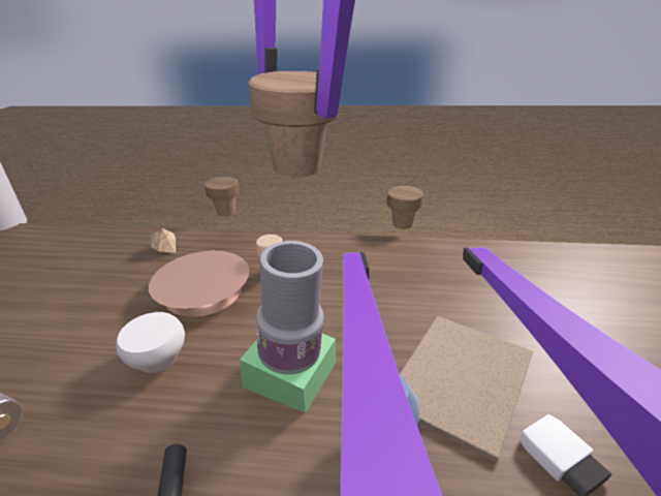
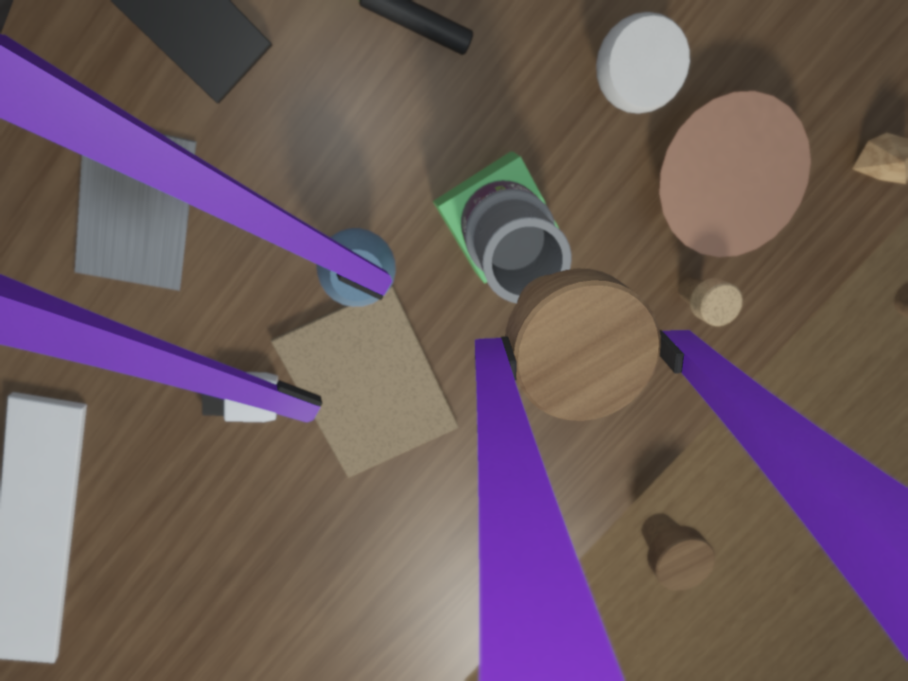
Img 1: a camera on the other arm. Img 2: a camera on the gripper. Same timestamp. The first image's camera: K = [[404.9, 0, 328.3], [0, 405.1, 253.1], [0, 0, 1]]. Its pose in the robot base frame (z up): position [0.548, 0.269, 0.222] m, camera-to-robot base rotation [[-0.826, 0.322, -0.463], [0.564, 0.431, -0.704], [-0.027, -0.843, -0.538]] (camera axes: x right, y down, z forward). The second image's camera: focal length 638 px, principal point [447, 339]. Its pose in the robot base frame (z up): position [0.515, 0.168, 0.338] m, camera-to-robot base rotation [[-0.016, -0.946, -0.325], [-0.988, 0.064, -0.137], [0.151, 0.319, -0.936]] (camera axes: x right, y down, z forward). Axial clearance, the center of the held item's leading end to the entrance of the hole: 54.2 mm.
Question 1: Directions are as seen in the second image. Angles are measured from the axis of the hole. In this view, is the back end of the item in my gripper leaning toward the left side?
No

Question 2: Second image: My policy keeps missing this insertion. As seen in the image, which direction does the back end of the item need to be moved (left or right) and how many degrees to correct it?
Left, 3 degrees

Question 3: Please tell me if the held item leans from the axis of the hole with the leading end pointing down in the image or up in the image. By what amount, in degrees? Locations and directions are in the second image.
Down, 2°

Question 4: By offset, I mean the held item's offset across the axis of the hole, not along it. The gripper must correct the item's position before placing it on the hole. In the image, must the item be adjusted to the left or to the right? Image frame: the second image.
To the right

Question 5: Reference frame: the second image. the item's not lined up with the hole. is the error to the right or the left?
to the left
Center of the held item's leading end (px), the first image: [296, 167]
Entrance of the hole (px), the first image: [291, 257]
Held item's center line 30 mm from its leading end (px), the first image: [295, 102]
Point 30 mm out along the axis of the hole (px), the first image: [293, 210]
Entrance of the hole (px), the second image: [527, 262]
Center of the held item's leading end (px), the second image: [550, 308]
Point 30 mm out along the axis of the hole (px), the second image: [542, 284]
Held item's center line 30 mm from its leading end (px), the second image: [578, 342]
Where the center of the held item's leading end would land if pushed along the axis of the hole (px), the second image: [522, 262]
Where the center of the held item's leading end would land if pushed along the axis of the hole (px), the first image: [293, 259]

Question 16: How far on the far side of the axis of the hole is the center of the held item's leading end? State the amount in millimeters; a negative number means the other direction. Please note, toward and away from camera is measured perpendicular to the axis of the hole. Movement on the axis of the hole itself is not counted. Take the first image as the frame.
-1.7

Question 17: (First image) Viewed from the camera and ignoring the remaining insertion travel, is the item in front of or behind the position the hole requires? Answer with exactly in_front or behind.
in_front

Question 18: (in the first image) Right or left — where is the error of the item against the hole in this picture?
Right
